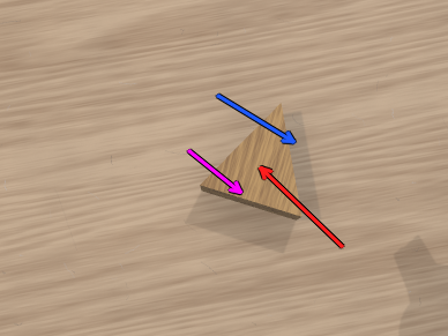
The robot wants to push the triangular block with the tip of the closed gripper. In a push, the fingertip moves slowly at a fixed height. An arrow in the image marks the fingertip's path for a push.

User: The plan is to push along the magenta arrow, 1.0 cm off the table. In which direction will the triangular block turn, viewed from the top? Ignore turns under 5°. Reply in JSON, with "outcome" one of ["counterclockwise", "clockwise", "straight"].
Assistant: {"outcome": "counterclockwise"}

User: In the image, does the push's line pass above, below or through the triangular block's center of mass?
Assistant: Below it

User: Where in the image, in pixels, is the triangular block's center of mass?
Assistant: (259, 171)

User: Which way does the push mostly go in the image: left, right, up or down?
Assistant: right

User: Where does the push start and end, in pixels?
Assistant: From (189, 151) to (240, 192)
